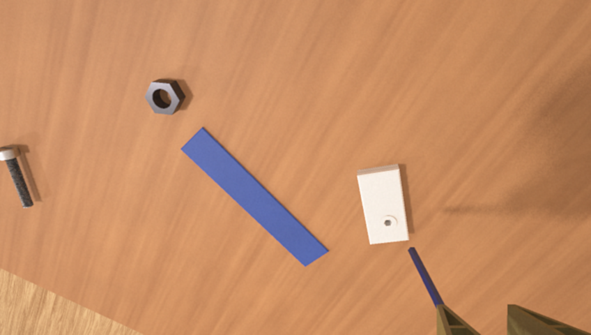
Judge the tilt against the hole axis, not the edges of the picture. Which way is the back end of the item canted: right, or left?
It's canted right.

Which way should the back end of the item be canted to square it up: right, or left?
It should be canted left.

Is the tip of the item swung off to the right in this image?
No.

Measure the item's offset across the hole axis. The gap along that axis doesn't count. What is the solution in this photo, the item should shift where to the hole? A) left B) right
A

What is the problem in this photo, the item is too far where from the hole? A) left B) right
B

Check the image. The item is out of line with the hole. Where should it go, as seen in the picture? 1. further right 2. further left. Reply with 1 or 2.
2

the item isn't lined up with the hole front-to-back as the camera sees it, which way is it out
forward, toward the camera

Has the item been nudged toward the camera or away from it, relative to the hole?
Toward it

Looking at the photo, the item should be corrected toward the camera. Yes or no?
No
